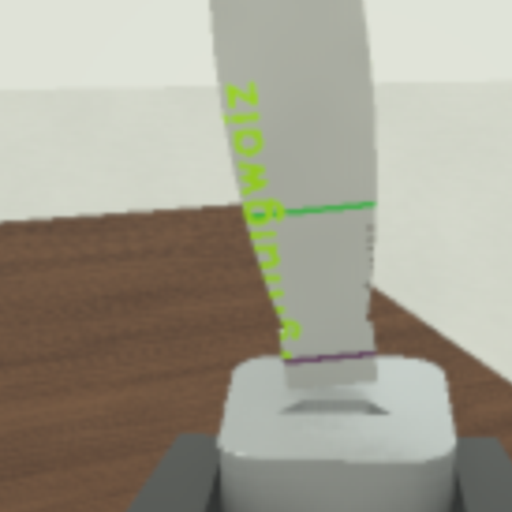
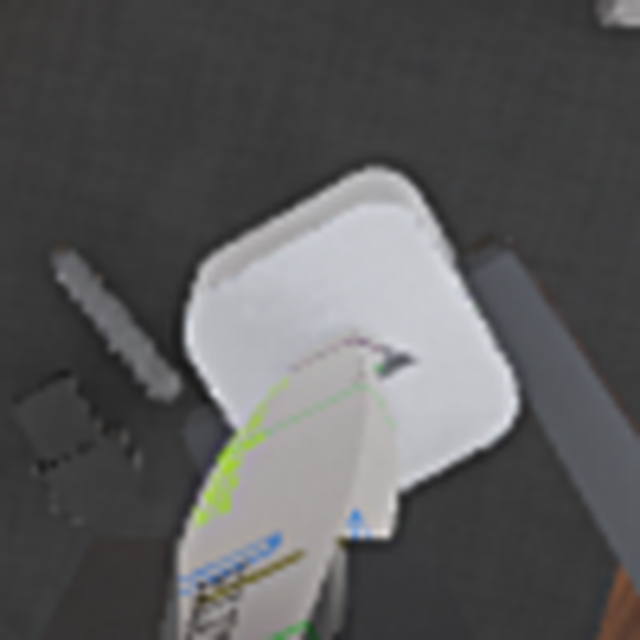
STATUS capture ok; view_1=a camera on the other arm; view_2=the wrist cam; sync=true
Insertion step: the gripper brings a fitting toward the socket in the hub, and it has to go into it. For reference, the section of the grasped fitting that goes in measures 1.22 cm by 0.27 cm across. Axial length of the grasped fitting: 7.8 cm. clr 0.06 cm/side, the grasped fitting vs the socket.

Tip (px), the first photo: [332, 381]
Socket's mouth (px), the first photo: [334, 406]
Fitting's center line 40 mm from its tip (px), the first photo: [297, 89]
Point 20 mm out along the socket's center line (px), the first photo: [336, 262]
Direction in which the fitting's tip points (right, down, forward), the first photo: [0.11, 0.93, 0.34]
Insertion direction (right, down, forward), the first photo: [-0.01, 0.95, 0.31]
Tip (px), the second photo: [331, 351]
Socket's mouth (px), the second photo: [352, 376]
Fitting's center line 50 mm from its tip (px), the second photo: [280, 556]
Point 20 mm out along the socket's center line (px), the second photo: [353, 433]
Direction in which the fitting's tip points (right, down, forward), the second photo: [0.13, -0.31, 0.94]
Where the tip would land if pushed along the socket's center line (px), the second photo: [331, 347]
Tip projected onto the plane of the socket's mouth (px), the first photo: [332, 393]
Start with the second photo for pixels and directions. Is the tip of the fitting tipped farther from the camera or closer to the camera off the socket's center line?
Closer
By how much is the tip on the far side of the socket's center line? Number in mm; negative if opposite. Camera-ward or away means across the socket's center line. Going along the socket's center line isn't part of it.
-3.4
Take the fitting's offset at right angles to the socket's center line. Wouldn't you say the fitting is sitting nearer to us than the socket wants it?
Yes
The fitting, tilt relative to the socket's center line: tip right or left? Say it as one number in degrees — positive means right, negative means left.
5
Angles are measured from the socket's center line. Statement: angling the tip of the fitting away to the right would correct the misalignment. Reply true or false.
false
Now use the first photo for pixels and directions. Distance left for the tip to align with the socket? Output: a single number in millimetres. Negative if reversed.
-0.3
